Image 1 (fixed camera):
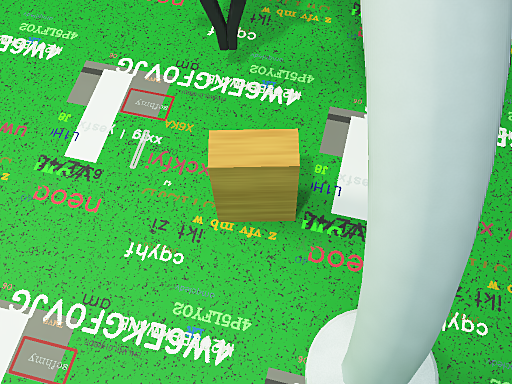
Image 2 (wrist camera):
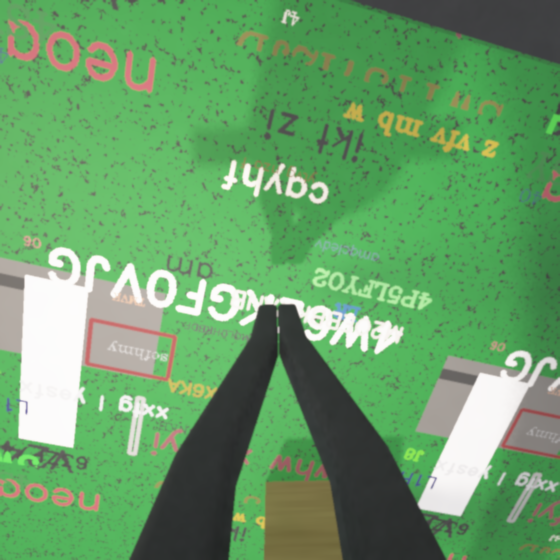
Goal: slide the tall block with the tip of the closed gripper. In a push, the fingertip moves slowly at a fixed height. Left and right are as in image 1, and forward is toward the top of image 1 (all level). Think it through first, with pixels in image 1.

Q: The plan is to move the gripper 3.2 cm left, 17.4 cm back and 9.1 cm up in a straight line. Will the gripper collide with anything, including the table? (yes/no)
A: Path of the gripper's tip: [228, 45] to [157, 167]
Height above the table: 3.6 cm to 12.8 cm
Nothing is in the way.
Answer: no
